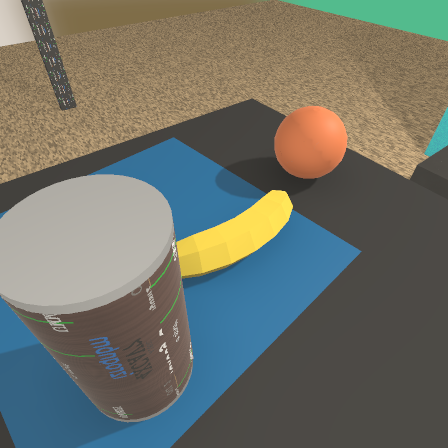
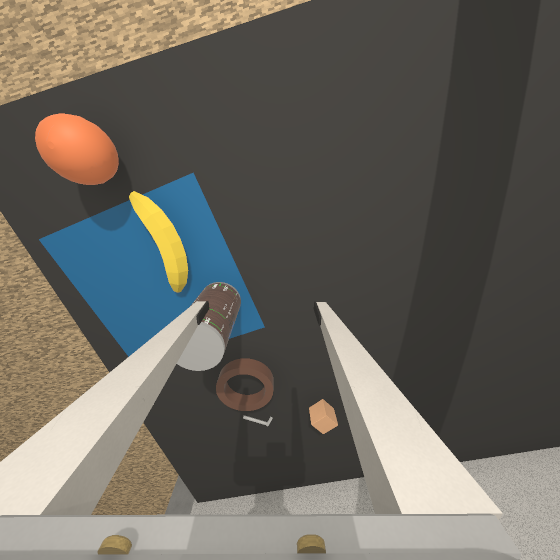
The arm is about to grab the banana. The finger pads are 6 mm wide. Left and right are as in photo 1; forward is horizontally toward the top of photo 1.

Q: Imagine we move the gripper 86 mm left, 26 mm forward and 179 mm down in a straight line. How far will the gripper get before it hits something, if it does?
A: About 161 mm
